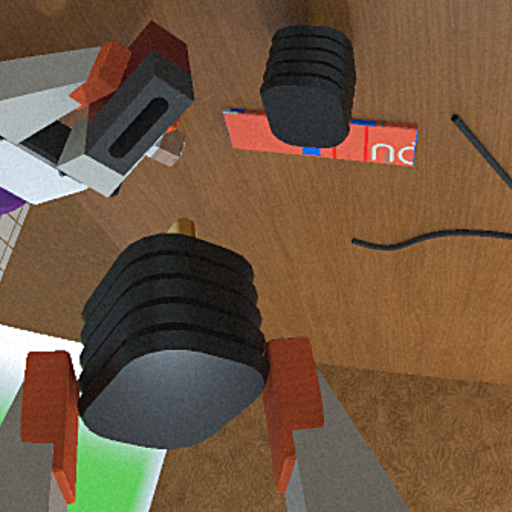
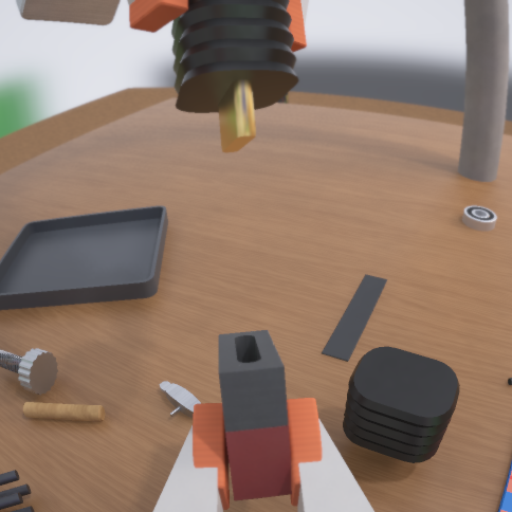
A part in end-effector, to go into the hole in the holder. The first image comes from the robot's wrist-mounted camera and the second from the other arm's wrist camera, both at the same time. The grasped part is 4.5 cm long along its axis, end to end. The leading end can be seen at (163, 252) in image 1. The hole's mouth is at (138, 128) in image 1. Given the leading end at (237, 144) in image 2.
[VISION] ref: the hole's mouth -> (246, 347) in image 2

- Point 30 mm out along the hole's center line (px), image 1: (138, 188)
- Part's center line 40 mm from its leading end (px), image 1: (170, 387)
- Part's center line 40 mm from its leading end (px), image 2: (227, 22)
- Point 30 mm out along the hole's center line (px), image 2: (237, 243)
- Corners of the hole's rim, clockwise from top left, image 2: (234, 336), (253, 334), (262, 361), (237, 363)
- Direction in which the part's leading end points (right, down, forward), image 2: [0.09, 0.99, 0.10]
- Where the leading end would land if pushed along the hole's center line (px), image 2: (254, 341)
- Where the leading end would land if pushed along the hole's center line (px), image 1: (156, 120)
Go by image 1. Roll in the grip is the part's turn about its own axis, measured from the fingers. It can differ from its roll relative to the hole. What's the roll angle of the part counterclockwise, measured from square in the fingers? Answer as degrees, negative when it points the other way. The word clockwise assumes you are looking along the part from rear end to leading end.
-30
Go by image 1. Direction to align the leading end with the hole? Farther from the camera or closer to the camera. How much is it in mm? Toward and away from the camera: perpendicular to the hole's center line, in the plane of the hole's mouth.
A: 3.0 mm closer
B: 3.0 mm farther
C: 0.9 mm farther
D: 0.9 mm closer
B
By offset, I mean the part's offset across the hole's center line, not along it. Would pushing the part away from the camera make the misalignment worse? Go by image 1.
No
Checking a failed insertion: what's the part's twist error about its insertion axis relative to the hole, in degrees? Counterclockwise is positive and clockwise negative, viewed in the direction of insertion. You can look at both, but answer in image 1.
10°
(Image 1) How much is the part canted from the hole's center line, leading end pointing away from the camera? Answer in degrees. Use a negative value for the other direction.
0
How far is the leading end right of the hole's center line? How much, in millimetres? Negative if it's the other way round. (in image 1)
6.0
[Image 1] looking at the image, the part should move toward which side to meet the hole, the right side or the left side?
the left side
